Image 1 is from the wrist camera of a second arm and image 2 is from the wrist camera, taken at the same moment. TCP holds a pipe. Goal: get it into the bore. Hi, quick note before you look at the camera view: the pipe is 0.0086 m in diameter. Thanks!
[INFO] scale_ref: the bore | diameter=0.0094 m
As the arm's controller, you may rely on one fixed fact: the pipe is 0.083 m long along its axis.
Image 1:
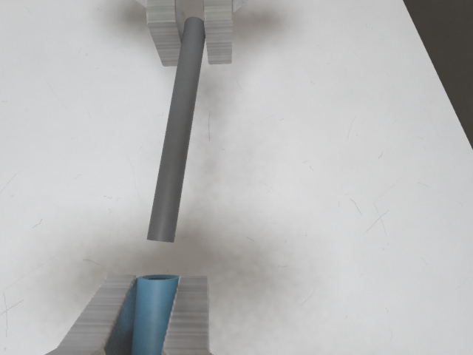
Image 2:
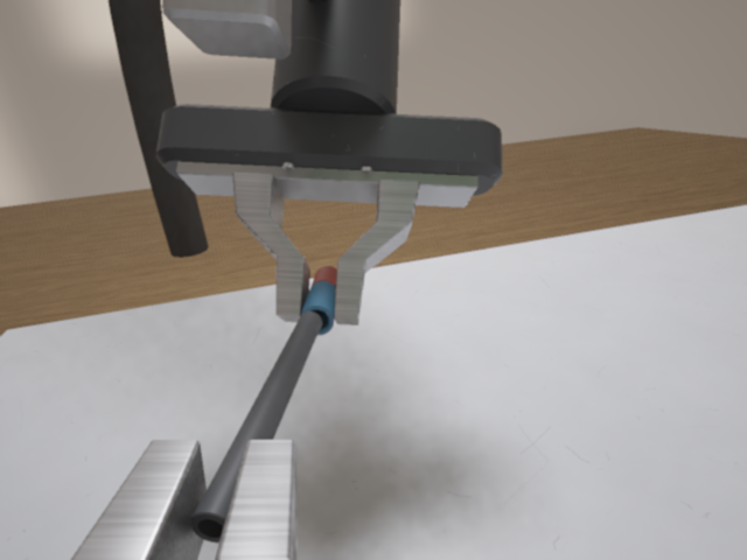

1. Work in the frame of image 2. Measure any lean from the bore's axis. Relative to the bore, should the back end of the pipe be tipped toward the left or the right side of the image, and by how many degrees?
Toward the right side, 5.0 degrees

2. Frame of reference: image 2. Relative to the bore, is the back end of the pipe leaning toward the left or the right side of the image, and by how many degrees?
Toward the left side, 5.0 degrees

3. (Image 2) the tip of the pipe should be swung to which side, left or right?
left

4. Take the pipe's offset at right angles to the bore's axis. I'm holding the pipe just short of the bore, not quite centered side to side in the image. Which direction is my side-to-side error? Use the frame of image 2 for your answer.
Leftward.

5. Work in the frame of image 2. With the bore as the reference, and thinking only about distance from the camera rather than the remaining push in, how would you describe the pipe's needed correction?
Further from the camera

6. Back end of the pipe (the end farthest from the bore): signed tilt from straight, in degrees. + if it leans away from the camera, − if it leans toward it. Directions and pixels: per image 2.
2.1°

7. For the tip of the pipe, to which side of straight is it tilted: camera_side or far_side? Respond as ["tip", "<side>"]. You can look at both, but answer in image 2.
["tip", "camera_side"]
